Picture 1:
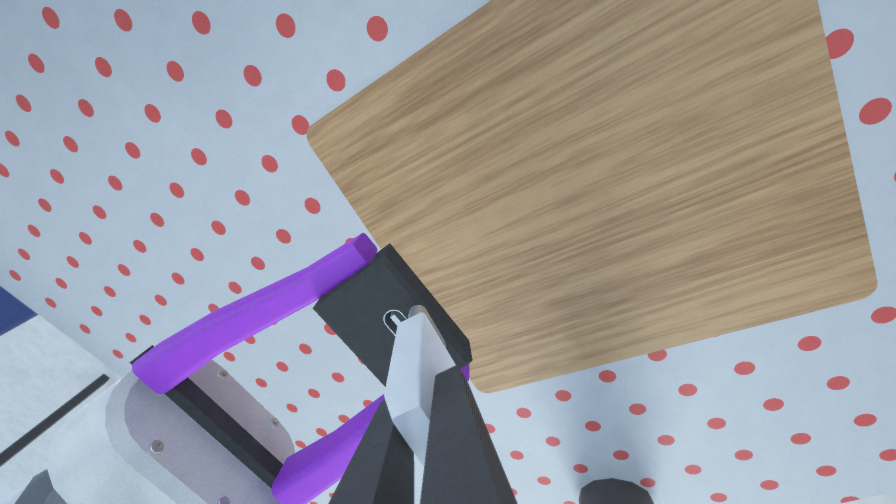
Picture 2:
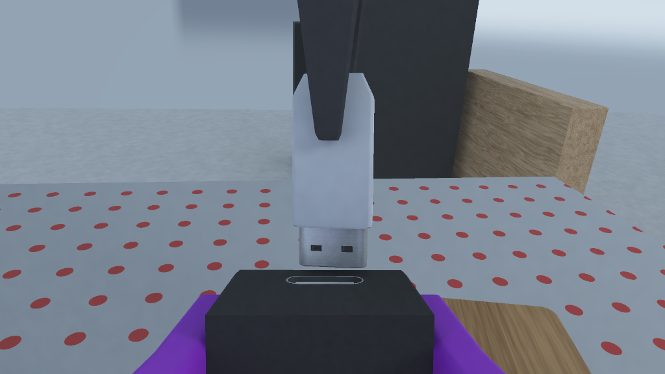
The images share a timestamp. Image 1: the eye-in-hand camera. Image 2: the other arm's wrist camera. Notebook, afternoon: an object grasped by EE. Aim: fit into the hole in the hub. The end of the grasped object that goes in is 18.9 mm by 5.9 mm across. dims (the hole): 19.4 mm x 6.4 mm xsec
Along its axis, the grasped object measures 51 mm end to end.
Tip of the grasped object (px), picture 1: (427, 328)
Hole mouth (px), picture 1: (406, 333)
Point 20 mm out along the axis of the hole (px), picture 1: (401, 365)
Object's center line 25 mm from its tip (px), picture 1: (426, 370)
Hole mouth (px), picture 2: (324, 279)
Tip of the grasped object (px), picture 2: (332, 264)
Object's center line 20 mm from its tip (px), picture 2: (333, 192)
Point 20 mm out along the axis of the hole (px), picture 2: (325, 203)
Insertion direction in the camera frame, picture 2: [-0.01, 1.00, 0.08]
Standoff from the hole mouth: 2 mm
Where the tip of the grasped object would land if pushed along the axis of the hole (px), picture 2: (332, 271)
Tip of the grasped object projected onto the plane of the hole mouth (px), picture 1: (427, 325)

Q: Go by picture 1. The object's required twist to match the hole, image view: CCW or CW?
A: CCW

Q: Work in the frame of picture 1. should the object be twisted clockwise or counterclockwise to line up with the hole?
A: counterclockwise

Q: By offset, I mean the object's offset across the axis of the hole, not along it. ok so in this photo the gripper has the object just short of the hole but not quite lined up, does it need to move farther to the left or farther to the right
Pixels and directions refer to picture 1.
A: farther to the left

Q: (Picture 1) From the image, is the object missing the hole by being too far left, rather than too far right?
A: No

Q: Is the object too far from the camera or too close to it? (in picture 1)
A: Too close to the camera, by 3 mm.

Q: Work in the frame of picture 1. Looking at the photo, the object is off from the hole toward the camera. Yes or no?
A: Yes
